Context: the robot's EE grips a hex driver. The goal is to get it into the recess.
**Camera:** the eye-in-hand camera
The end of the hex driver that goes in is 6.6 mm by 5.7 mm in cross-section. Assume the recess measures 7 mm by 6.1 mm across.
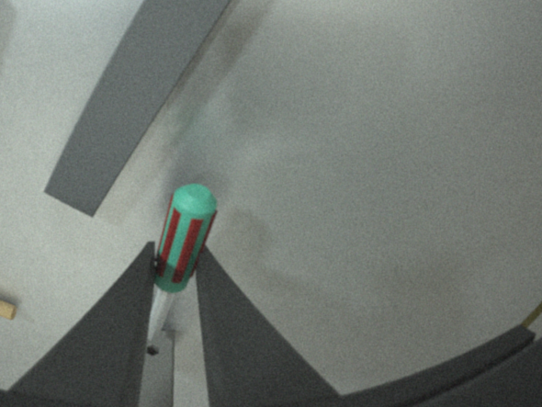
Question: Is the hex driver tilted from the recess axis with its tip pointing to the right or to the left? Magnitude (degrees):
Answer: 11° left
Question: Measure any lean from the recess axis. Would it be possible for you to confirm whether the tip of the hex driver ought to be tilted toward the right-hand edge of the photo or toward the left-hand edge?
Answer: It ought to be tilted toward the right-hand edge.
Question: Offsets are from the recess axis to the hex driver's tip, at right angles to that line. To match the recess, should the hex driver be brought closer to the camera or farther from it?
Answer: Closer
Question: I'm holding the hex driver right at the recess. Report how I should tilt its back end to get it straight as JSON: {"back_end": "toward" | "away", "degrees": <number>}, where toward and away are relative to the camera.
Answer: {"back_end": "away", "degrees": 3}
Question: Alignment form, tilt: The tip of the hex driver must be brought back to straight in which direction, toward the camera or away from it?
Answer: The tip must be brought back 3° toward the camera.
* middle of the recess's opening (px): (152, 349)
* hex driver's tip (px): (151, 335)
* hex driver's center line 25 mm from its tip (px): (160, 309)
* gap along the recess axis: 12.1 mm
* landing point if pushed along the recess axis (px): (152, 347)
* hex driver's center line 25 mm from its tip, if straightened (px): (149, 306)
